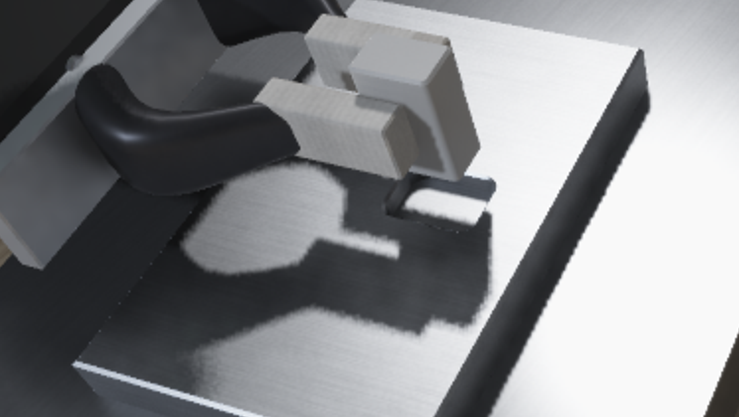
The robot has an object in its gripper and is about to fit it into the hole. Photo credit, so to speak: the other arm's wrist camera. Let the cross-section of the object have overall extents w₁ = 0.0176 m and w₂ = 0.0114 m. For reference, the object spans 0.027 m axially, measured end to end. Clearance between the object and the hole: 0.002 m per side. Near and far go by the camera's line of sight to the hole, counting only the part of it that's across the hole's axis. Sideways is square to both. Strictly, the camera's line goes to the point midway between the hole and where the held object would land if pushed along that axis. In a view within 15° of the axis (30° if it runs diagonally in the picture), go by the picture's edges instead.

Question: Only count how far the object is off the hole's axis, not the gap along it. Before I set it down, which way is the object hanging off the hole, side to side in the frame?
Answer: Right
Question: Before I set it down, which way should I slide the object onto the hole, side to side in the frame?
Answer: Left
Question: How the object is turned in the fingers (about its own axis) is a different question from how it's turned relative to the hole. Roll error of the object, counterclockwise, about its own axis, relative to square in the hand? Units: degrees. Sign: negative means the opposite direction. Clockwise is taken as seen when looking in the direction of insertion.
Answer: 0
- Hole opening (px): [439, 195]
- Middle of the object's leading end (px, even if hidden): [434, 156]
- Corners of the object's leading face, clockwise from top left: [411, 132], [479, 147], [458, 182], [389, 166]
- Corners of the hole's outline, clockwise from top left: [411, 161], [499, 180], [468, 232], [378, 211]
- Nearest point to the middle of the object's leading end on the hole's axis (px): [426, 160]
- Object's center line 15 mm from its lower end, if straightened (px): [415, 103]
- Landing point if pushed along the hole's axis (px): [447, 192]
